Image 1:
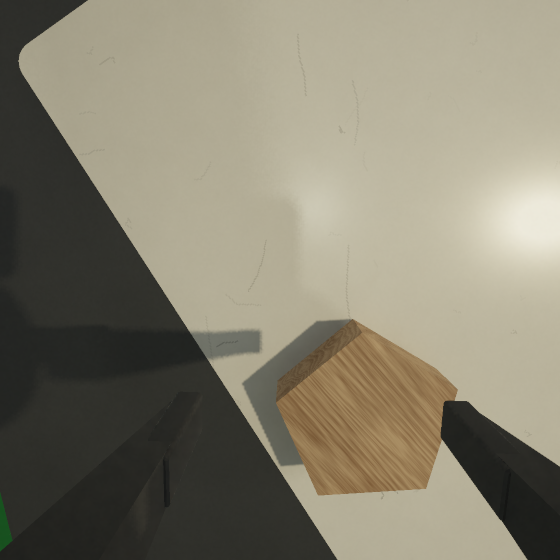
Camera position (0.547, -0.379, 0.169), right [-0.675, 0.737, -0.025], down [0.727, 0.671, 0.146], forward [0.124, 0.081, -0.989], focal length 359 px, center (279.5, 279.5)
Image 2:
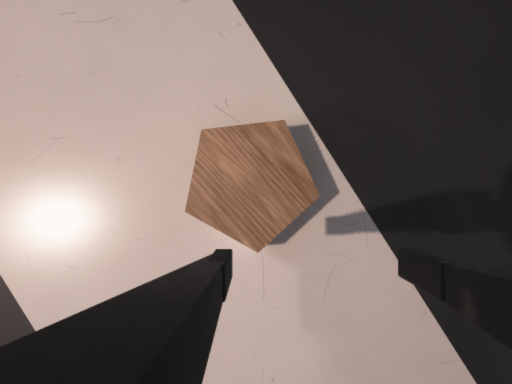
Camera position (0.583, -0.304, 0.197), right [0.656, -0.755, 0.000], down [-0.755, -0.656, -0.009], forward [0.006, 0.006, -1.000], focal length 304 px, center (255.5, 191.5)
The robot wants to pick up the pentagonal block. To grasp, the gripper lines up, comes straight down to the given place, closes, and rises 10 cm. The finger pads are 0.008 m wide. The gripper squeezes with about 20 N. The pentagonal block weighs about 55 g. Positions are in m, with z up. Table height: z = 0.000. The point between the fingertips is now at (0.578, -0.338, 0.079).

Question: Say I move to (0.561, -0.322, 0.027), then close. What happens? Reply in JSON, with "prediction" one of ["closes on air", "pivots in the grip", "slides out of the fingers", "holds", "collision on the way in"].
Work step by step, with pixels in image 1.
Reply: Open fingertips: (291, 344) and (448, 349)
Their height above the table: 0.027 m
Way in: clear.
Between the pads: nothing. They close 0.004 m short of it.
Answer: {"prediction": "closes on air"}

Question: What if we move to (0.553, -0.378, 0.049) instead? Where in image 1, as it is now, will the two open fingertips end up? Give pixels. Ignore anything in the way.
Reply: (182, 239) and (374, 244)
